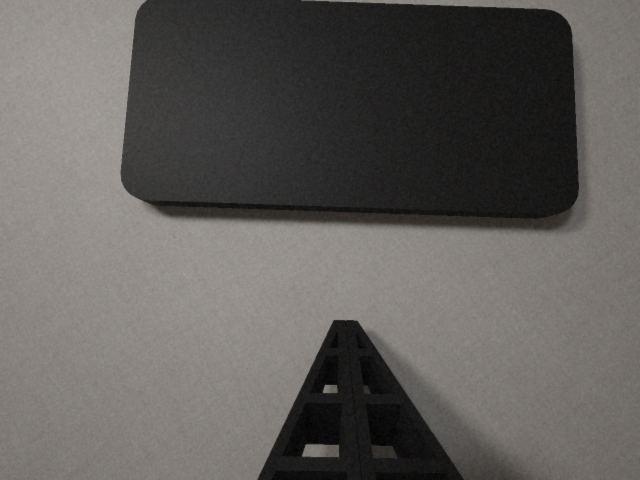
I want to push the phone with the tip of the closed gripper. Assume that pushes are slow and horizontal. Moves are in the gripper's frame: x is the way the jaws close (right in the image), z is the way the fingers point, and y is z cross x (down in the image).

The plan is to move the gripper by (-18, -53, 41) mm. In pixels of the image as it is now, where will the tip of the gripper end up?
(299, 147)

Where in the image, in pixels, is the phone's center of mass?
(350, 107)

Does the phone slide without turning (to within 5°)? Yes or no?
No

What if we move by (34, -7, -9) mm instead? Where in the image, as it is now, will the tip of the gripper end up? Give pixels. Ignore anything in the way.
(449, 335)
